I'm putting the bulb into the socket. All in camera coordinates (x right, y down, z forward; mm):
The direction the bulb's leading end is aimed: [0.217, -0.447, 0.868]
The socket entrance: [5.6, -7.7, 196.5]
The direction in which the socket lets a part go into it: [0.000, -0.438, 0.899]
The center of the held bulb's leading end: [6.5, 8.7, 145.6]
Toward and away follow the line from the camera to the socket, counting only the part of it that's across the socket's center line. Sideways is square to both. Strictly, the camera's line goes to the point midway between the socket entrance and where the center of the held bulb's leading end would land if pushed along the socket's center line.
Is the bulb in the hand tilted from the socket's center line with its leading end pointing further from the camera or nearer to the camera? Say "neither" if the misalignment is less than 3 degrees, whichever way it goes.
neither
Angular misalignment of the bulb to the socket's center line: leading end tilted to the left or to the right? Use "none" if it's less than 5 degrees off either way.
right
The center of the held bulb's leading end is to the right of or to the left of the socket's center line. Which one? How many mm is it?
right, 1.5 mm
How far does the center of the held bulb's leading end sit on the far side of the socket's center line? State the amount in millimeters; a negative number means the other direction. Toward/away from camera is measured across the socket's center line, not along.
-7.5
